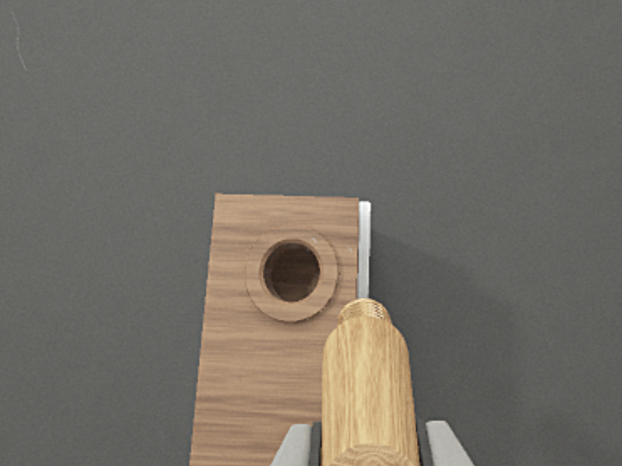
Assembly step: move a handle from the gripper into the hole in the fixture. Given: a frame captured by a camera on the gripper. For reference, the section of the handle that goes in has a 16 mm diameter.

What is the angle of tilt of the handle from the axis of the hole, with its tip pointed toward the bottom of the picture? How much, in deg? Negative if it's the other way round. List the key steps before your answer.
Tip at x=364, y=324
50 mm back along its center line: x=368, y=415
If it were straight, that would be at x=362, y=324
The difference has a component of 92.0 px toward the bottom of the picture
At about 4.96 px/mm, that's 92.0 / 4.96 = 18.5 mm
Its tail end leans asin(18.5 / 50) = 22° that way, so its tip points toward the top of the picture
Final answer: -22
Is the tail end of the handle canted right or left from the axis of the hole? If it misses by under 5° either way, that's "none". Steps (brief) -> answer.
Tip at x=364, y=324
50 mm back along its center line: x=368, y=415
If it were straight, that would be at x=362, y=324
The difference has a component of 4.9 px right
At about 4.55 px/mm, that's 4.9 / 4.55 = 1.1 mm
Its tail end leans asin(1.1 / 50) = 1° that way, so its tip points left
Final answer: none
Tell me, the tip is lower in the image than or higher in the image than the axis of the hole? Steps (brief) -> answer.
Tip at x=364, y=324, hole at x=291, y=272
Gap along the axis ≈ 8.9 mm
Pushed straight in, it lands at x=364, y=324
Its miss has a component of 52.7 px toward the bottom of the picture
Scale that way ≈ 3.51 px/mm
Offset = 52.7 / 3.51 = 15.0 mm
Final answer: lower
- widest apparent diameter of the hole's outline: 60 px
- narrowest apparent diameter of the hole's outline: 56 px
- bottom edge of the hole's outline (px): x=290, y=302
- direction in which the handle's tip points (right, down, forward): [-0.01, -0.02, 1.00]
